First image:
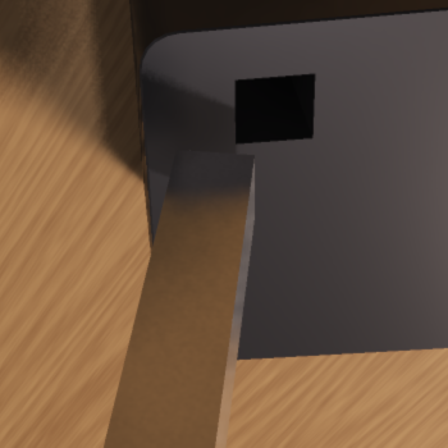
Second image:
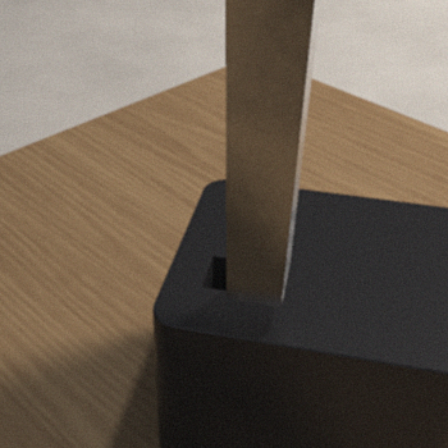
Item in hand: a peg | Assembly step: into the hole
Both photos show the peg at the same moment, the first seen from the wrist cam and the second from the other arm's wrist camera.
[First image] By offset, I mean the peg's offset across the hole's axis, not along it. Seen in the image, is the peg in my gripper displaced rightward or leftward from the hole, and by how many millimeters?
Leftward, 11.2 mm
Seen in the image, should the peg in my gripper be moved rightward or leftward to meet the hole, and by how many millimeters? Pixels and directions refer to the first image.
Rightward, 11.2 mm
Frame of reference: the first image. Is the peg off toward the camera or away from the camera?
away from the camera
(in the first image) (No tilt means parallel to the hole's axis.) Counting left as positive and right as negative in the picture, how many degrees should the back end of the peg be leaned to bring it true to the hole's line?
-14°
